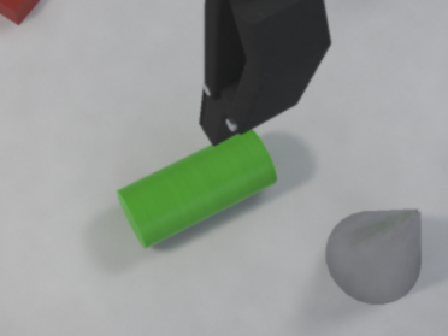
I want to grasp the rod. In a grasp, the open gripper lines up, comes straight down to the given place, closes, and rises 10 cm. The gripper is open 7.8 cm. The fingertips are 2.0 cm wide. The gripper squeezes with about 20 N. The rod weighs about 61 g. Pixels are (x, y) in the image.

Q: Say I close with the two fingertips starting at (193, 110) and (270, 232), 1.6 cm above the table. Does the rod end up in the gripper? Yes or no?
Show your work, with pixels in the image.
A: Way in: clear.
The fingers overlap it by 1.7 cm from their tips.
Width at the pads: 3.4 cm
Once gripped, the pads press on it about 5° from head-on.
Weight: about 61 g
Center of mass: (196, 187), 2.1 cm horizontally from the middle of where it's gripped
The pads can hold that.
Answer: Yes
